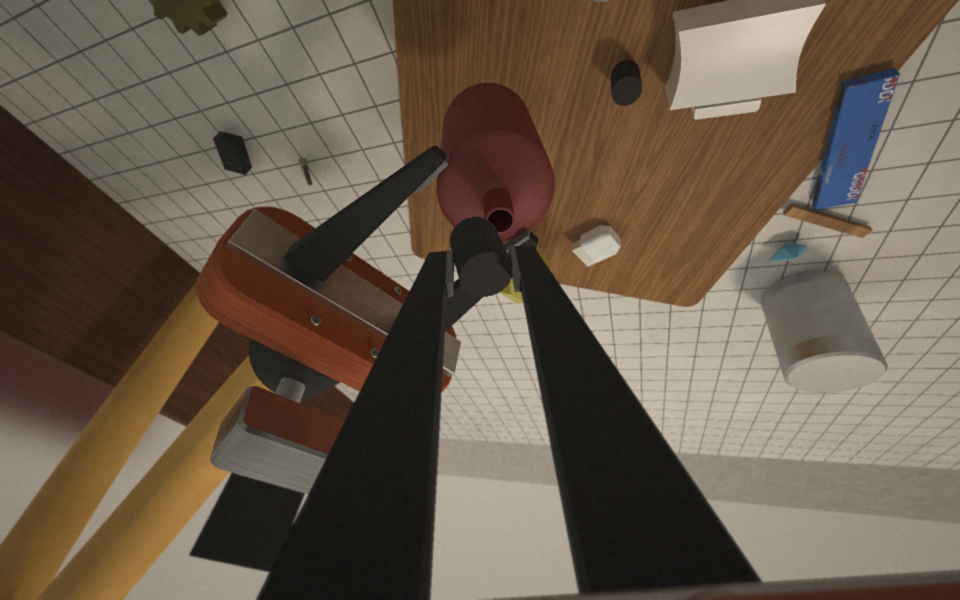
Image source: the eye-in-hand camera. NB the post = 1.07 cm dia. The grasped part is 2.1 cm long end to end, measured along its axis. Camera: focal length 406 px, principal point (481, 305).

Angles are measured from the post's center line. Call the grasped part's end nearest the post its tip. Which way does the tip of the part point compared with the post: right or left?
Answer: Left
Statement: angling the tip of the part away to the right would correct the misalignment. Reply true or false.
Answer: true
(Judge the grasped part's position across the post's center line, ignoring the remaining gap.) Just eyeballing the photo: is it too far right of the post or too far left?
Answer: It's too far left.
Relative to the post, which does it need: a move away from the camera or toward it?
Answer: away
